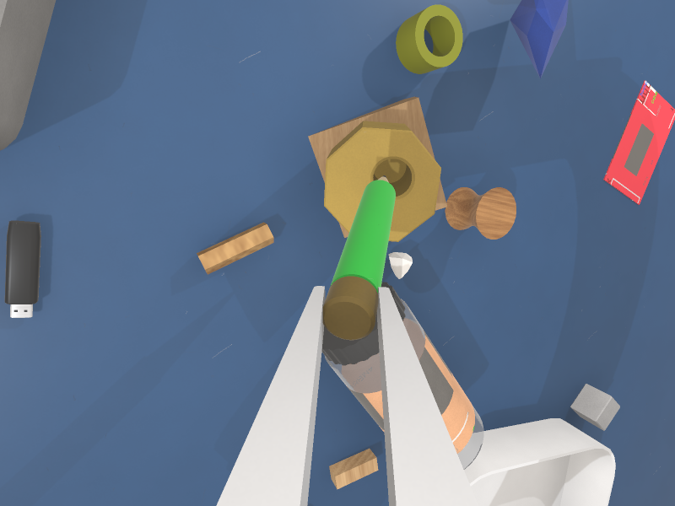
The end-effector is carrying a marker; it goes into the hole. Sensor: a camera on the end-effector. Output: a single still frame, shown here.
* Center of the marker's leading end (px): [384, 176]
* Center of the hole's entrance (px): [392, 178]
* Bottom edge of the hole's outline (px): [391, 197]
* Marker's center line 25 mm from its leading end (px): [379, 195]
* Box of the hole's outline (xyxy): [373, 159, 412, 197]
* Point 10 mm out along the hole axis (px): [393, 183]
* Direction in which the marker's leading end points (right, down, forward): [0.17, -0.47, 0.87]
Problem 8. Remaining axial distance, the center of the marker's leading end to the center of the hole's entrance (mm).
Can't tell exactly from nearly end-on: about 0 to 16 mm. A side view would help.
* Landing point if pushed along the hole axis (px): [384, 176]
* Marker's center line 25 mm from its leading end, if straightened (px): [386, 188]
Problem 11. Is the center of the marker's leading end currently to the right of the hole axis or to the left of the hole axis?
Left
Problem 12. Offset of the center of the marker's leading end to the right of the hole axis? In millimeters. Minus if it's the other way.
-4.1
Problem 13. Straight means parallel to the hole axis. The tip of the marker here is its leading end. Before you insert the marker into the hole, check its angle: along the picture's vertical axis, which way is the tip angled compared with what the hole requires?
Up
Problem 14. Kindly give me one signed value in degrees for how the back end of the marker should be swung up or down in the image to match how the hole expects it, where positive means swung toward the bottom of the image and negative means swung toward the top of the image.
-7.2°
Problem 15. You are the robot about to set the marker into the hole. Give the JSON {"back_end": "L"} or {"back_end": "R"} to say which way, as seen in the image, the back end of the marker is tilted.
{"back_end": "L"}
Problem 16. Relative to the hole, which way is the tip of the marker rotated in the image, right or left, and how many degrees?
Right, 6.6 degrees
